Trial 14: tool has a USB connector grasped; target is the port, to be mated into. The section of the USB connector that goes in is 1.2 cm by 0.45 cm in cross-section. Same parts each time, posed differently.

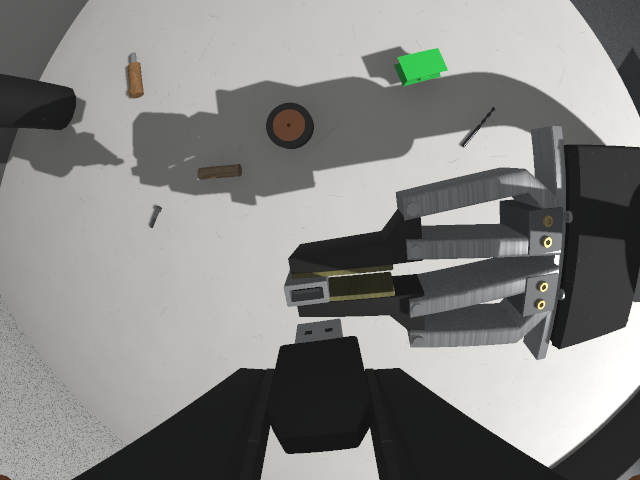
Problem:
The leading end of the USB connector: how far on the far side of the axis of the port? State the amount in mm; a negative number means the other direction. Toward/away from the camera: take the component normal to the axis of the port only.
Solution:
-3

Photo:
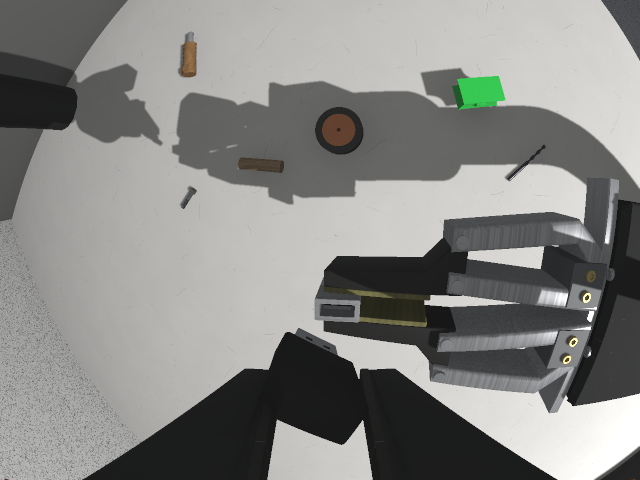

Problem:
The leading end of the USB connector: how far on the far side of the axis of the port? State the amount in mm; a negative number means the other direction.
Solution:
1

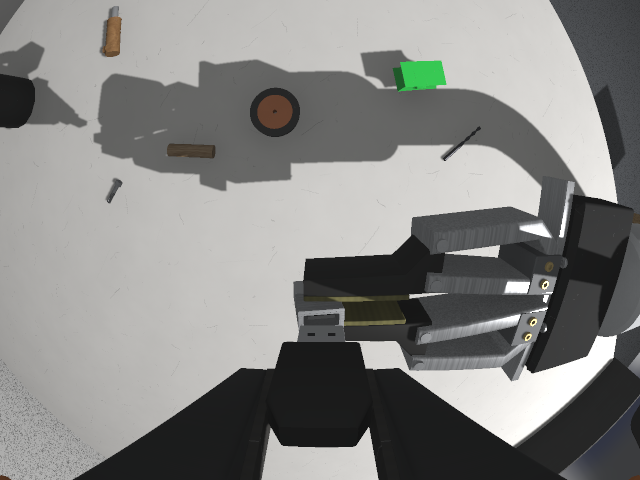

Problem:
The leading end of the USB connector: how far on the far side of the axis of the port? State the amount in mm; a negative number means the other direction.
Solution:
-8
